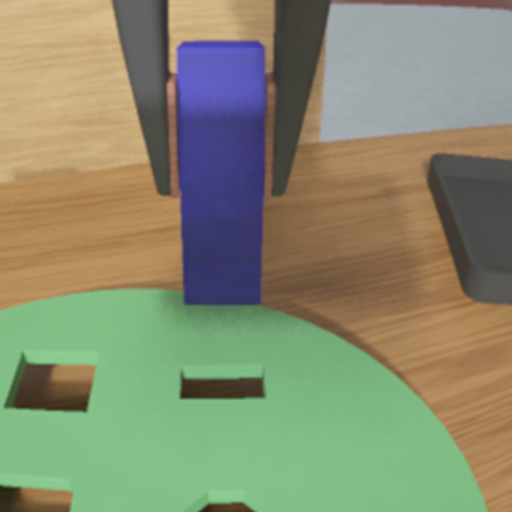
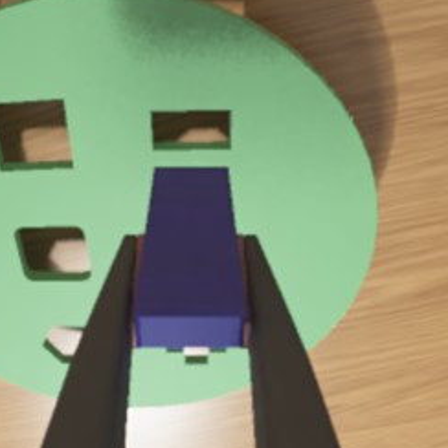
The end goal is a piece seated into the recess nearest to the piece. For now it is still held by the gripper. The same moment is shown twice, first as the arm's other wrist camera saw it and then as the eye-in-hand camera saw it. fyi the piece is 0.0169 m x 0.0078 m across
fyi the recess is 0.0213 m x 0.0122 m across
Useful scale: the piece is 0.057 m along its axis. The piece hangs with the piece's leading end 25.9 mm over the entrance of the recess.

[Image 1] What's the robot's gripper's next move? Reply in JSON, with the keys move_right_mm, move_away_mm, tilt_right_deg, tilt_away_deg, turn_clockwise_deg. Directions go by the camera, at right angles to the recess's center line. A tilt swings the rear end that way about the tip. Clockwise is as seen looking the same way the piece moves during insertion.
{"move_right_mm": 0.0, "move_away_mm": -0.9, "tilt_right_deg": 0, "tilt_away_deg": -9, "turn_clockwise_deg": -1}
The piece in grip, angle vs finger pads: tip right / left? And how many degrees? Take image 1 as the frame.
0°
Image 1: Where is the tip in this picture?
[222, 299]
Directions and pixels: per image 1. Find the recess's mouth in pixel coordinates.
[222, 381]
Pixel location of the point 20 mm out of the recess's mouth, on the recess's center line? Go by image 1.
[222, 321]
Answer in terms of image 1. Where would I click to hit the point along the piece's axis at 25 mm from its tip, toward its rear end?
[221, 194]
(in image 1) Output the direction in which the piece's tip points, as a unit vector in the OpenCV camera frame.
[0.01, 0.93, 0.36]
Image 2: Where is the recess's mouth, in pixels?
[191, 130]
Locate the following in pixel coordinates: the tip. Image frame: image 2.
[191, 180]
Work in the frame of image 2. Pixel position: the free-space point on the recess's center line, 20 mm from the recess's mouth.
[191, 169]
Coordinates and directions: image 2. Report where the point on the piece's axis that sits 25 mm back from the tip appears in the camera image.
[190, 232]
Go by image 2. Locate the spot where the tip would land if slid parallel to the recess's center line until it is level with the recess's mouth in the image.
[191, 127]
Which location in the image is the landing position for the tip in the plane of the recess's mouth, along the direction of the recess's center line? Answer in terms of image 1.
[222, 379]
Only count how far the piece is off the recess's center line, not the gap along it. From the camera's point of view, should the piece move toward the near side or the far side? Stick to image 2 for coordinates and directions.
Toward the far side.
